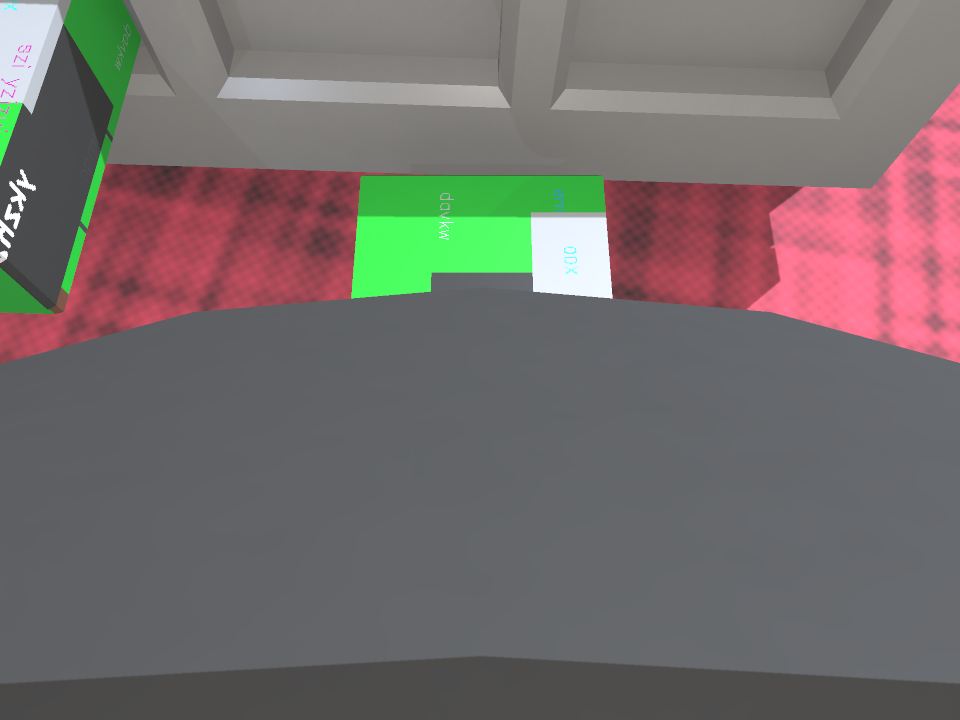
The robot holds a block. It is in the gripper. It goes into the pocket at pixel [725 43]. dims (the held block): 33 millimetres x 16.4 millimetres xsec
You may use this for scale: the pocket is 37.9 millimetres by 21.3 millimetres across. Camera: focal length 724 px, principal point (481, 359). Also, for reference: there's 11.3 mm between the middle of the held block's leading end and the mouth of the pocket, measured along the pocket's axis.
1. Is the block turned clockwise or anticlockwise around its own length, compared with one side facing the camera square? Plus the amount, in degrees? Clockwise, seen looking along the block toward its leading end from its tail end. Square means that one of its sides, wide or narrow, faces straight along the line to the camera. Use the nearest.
0°

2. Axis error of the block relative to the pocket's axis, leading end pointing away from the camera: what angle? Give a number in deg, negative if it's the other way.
-1

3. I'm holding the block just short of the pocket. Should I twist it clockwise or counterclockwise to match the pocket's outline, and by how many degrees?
Clockwise, 2 degrees.

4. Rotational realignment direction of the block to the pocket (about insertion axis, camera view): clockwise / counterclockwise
clockwise

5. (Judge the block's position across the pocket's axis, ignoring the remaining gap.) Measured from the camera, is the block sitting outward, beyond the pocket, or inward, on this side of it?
Outward

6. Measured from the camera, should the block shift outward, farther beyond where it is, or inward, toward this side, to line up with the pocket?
Inward

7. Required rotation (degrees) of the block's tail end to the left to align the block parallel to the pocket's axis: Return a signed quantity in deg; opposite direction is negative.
1

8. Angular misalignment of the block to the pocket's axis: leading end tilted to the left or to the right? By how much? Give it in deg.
left, 1°
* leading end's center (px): (481, 207)
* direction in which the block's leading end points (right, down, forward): [0.00, -0.92, 0.39]
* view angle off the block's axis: 55°
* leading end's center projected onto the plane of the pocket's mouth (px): (483, 146)
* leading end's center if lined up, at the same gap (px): (735, 112)
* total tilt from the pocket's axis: 1°
